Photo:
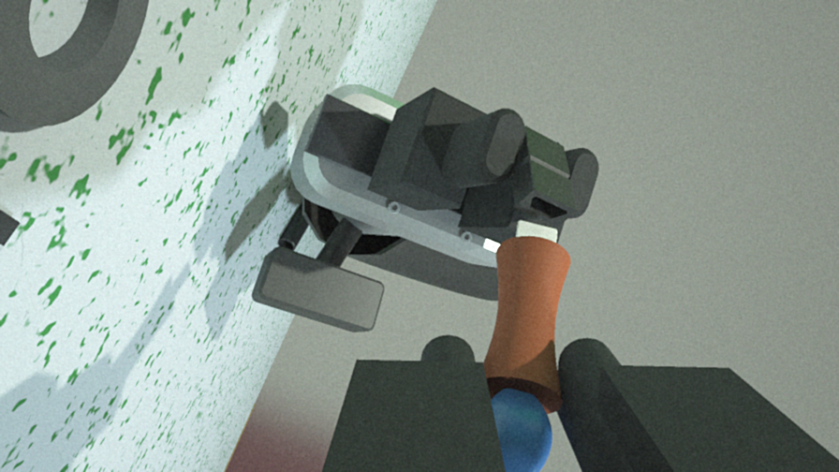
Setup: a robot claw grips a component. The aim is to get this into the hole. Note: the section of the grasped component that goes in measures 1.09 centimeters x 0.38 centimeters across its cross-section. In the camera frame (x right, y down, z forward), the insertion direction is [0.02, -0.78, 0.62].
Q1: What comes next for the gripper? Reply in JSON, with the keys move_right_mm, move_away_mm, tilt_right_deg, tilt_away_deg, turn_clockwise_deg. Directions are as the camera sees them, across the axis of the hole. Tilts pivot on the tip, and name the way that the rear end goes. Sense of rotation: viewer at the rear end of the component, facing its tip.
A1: {"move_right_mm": 3.5, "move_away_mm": -3.1, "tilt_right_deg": 11, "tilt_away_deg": 3, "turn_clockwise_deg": 24}
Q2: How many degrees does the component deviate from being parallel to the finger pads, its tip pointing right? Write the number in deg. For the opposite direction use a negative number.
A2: 11
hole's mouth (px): (546, 209)
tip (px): (536, 228)
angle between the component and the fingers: 40°
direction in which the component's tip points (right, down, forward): [0.21, -0.76, 0.62]
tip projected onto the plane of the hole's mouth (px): (534, 218)
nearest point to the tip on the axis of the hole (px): (547, 219)
